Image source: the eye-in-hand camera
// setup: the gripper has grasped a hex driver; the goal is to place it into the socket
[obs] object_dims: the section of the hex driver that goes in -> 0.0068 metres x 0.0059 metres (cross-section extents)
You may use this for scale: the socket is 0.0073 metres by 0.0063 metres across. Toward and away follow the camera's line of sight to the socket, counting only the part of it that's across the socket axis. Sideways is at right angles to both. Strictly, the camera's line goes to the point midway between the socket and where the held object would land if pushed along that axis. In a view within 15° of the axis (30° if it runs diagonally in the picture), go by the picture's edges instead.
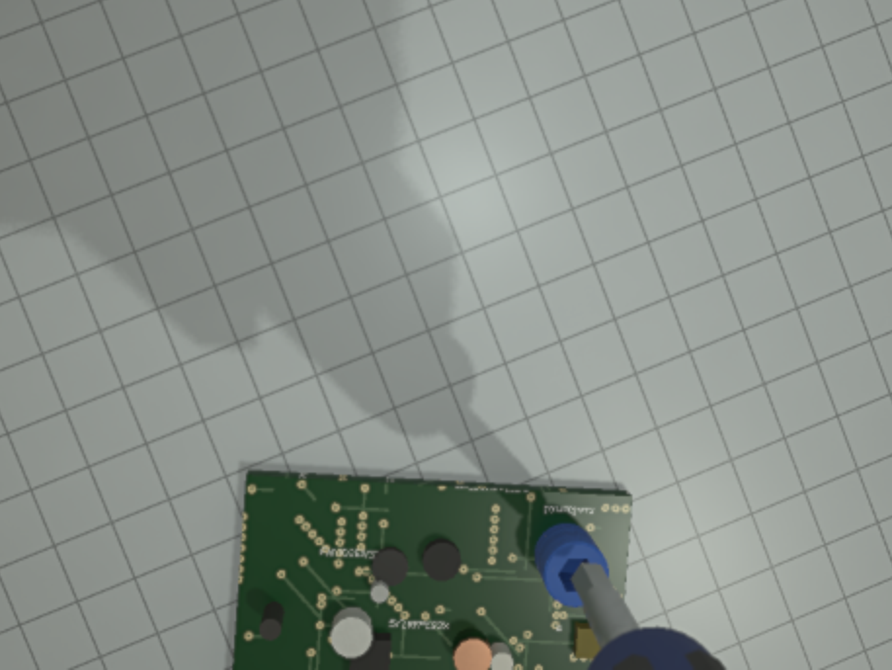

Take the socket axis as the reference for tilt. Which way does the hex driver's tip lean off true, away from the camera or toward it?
Away
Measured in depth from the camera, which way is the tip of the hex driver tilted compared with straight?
Away from the camera
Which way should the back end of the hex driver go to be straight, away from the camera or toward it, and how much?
Away from the camera, 2.6 degrees.
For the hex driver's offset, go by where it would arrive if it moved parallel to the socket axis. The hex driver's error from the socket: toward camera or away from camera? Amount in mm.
Toward camera, 2 mm.
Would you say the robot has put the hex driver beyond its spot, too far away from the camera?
No
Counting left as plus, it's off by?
-2 mm
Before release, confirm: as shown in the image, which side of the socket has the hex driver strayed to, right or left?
Right
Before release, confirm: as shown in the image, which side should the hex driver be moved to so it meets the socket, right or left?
Left
